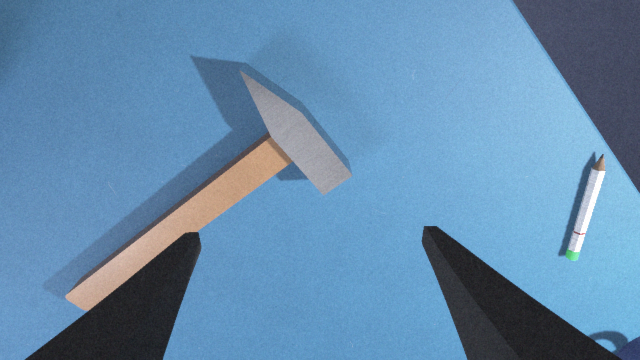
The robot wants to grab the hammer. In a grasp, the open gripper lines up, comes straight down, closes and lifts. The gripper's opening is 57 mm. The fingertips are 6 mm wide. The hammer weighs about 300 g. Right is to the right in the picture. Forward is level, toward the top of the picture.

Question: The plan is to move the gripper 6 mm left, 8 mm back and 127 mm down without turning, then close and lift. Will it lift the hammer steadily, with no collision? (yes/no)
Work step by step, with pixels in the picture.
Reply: Open fingertips: (251, 118) and (346, 117)
Their height above the table: 8 mm
Way in: clear.
The fingers overlap it by 14 mm from their tips.
Width at the pads: 29 mm
Once gripped, the pads press on it about 10° from head-on.
Weight: about 300 g
Center of mass: (282, 150), 21 mm horizontally from the middle of where it's gripped
The pads can hold that.
Answer: yes
